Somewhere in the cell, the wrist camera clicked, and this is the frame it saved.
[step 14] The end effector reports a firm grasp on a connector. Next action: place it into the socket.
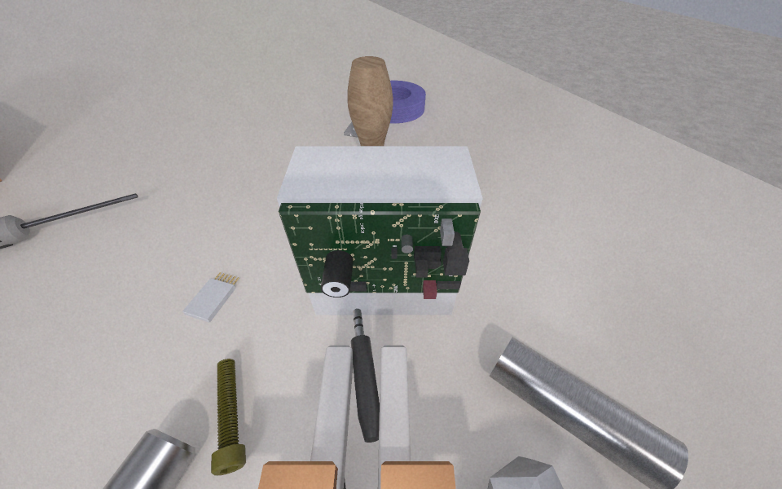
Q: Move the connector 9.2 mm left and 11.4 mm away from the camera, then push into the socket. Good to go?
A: No. That move goes the wrong way. Swing the connector's rear end 9° left and 6° away from the camera, pivoting on its tip. Shift the connector 9.2 mm left and 11.4 mm towards the camera. Then slide it straight in.

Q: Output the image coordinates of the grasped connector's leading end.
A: (356, 310)

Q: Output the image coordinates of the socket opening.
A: (335, 289)

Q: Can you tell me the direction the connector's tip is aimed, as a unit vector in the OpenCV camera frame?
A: [-0.17, -0.67, 0.72]

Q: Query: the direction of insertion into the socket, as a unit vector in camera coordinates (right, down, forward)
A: [0.00, -0.74, 0.67]

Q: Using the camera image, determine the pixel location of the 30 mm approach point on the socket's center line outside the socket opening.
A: (324, 367)
